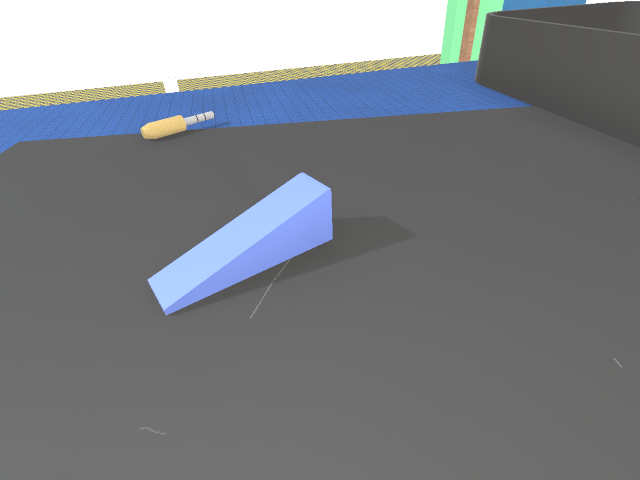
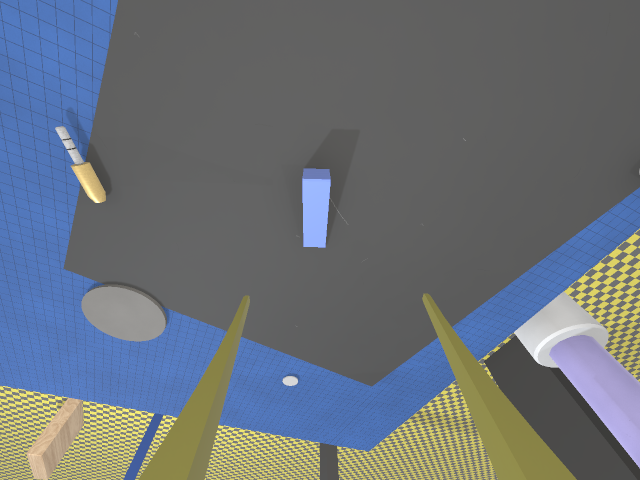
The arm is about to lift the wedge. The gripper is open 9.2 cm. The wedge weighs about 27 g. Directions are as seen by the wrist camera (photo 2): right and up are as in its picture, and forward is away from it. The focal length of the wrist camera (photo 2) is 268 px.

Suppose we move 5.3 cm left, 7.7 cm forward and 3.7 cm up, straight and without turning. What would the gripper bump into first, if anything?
Nothing

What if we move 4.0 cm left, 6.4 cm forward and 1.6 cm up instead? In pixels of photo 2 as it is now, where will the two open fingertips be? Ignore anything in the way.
(219, 259) and (339, 258)

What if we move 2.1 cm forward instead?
(258, 290) and (409, 288)
